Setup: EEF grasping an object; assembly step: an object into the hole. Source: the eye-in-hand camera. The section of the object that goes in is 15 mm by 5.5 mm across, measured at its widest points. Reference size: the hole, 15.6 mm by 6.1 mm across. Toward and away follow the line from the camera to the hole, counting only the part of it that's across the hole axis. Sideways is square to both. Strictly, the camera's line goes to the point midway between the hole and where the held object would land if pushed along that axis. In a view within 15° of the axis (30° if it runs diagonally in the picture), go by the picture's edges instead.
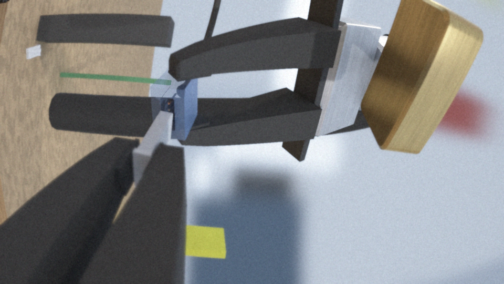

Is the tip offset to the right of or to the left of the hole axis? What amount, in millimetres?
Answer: 1.9 mm right
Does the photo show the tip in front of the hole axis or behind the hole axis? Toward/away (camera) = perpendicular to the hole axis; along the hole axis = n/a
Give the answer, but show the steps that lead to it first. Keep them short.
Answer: Tip at (165, 127), hole at (168, 114)
Gap along the axis ≈ 4.2 mm
Pushed straight in, it lands at (168, 121)
Its miss has a component of 5.8 px away from the viewer
Scale that way ≈ 1.91 px/mm
Offset = 5.8 / 1.91 = 3.0 mm
Answer: behind
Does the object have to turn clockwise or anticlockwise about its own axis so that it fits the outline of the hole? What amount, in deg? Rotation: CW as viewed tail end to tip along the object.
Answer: 8 deg anticlockwise
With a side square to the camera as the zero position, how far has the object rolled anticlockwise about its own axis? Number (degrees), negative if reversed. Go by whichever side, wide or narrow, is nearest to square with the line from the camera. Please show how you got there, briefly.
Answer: Across its tip, its midline runs from (159, 125) to (171, 128)
Square to the camera, that would run from (159, 123) to (171, 130)
So it's rolled about 20° anticlockwise
Answer: 20
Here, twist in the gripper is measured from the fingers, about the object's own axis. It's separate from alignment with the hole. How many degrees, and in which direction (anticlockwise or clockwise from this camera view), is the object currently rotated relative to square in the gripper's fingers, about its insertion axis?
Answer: 6°, clockwise
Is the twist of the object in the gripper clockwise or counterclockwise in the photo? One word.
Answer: clockwise
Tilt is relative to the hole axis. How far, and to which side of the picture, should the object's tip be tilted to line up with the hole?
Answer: 2° to the right
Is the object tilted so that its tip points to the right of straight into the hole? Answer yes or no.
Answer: no
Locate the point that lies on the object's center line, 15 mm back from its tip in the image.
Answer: (154, 148)
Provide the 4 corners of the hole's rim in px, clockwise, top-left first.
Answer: (160, 97), (174, 98), (175, 131), (162, 129)
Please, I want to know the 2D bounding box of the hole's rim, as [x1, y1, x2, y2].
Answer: [160, 97, 175, 131]
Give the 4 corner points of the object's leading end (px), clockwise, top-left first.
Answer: (160, 110), (173, 112), (170, 142), (158, 140)
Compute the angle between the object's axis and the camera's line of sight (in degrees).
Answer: 37
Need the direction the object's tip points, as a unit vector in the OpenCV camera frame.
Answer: [0.03, -0.58, 0.82]
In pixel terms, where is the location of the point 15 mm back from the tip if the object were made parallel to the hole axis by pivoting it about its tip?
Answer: (152, 148)
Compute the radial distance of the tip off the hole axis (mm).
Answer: 3.5
